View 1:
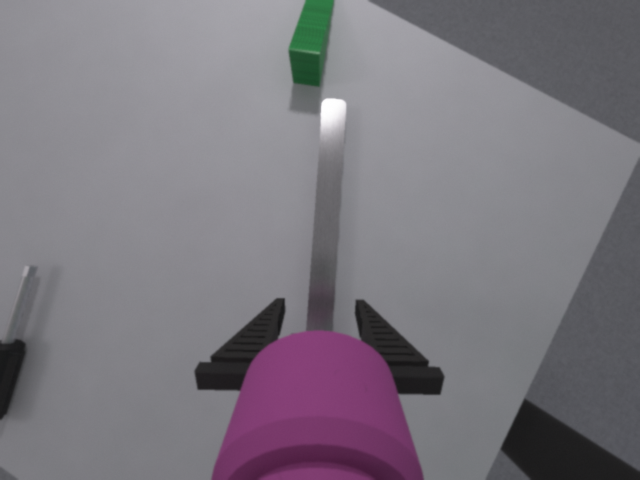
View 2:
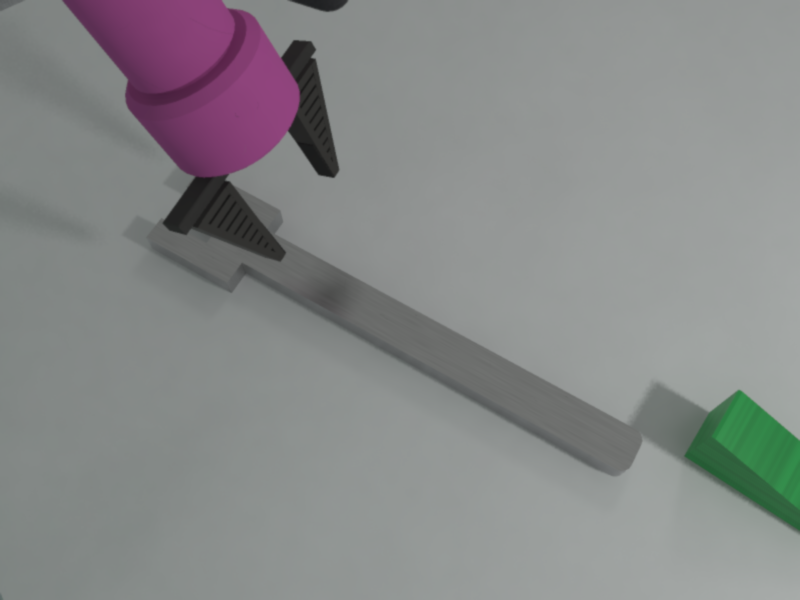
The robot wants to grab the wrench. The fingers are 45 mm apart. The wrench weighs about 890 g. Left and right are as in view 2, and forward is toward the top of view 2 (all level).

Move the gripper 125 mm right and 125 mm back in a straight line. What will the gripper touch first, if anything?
Nothing
